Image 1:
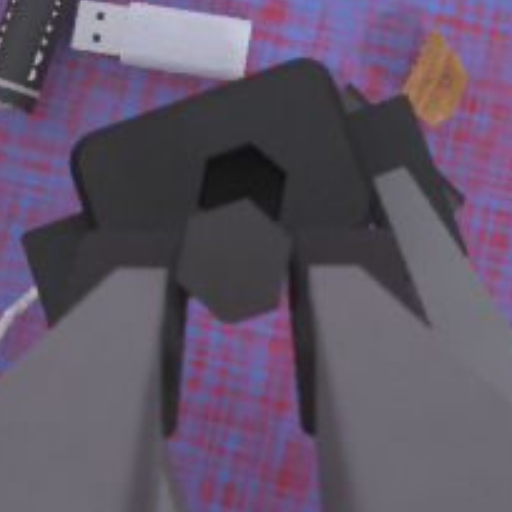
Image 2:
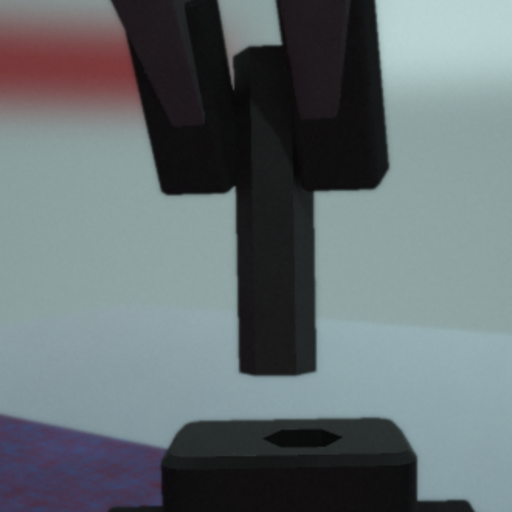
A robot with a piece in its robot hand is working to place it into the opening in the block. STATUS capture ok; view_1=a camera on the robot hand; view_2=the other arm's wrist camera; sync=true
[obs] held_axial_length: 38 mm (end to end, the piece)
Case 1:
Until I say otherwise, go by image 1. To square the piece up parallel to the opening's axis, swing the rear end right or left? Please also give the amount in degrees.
1 degree right

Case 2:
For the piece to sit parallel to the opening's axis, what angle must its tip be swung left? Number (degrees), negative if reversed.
1

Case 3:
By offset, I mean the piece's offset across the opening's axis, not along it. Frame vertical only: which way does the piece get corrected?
Toward the top

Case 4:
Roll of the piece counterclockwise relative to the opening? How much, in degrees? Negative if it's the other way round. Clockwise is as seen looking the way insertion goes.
-2

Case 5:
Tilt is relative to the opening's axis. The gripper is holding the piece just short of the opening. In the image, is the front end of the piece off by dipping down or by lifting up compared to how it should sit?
down

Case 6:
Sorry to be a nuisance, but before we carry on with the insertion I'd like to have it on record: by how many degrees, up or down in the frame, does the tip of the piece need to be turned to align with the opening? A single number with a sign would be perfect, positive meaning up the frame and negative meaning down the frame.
+3°
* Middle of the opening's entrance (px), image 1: (242, 189)
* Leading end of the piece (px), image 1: (244, 278)
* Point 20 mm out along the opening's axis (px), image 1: (242, 179)
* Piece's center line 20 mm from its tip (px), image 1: (240, 270)
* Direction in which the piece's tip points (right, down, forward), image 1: [0.01, 0.29, 0.96]
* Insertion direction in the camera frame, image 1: [-0.01, 0.24, 0.97]
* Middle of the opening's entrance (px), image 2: (302, 438)
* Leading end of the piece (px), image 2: (277, 372)
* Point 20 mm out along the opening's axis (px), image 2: (300, 290)
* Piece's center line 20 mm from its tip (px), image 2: (274, 208)
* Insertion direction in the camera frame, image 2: [0.01, 1.00, 0.09]
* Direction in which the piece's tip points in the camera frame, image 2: [0.02, 1.00, 0.03]
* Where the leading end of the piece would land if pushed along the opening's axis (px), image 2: (279, 457)
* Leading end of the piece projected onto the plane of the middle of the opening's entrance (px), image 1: (244, 276)

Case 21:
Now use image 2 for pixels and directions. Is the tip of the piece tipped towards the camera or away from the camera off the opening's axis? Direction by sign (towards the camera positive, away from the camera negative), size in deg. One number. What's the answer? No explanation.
3

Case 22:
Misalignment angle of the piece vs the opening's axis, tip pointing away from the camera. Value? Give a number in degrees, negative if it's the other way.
-3
